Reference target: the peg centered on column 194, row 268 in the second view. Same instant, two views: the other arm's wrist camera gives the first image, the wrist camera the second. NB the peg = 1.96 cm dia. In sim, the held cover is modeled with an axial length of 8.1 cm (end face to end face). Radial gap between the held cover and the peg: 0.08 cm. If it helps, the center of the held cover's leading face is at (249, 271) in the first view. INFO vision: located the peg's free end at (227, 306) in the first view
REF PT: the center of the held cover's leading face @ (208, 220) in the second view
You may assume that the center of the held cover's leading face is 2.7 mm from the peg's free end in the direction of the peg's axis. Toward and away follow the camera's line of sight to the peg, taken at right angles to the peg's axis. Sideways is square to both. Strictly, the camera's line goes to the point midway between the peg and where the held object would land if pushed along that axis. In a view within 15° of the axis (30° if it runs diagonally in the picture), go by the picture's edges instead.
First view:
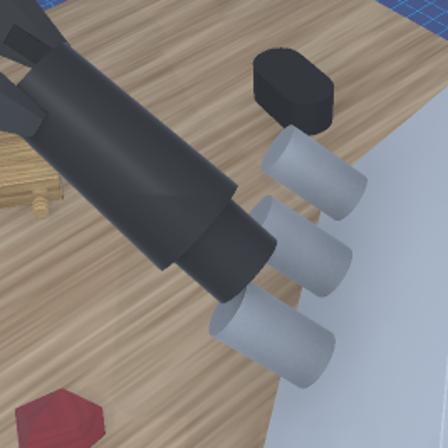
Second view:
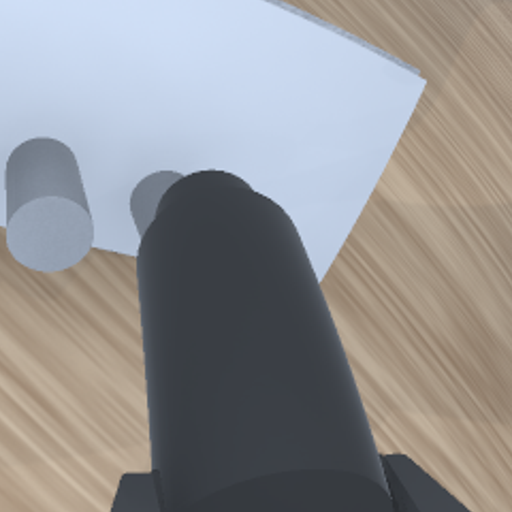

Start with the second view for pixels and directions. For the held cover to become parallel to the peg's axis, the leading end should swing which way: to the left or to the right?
left
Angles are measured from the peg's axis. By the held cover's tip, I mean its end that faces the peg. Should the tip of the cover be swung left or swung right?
It should be swung left.
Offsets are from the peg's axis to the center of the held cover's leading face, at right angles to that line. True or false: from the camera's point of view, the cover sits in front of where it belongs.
True
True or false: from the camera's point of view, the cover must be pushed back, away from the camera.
True
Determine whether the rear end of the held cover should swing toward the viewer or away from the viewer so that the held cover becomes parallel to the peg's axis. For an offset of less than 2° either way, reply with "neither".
away
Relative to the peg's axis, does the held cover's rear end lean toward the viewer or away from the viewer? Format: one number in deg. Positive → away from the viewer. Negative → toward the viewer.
-9.2
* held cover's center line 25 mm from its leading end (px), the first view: (184, 214)
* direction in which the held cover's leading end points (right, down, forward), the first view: [0.73, 0.67, 0.17]
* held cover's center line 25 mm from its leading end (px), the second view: (224, 280)
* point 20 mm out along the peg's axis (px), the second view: (219, 322)
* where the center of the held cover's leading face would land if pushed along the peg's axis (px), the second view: (205, 214)
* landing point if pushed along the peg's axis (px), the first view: (256, 276)
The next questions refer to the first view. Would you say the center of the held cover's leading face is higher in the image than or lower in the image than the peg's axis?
higher
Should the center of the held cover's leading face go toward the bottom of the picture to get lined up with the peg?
yes
